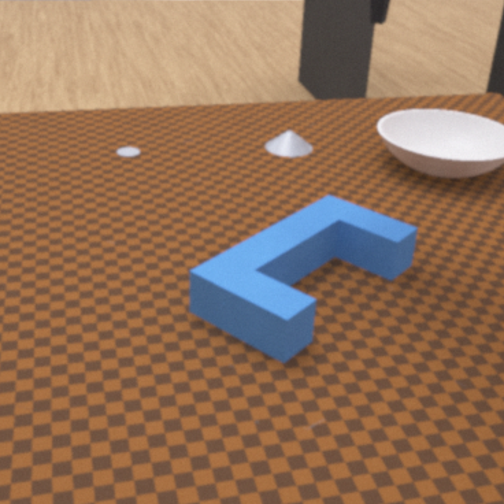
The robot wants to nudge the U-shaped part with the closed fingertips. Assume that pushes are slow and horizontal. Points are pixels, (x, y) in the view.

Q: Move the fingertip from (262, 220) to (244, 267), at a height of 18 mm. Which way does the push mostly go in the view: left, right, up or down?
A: down

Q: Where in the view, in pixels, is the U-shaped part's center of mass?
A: (298, 263)

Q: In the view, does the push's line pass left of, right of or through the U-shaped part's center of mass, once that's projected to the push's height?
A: Left of it

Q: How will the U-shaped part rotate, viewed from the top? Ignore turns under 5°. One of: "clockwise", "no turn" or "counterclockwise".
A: counterclockwise
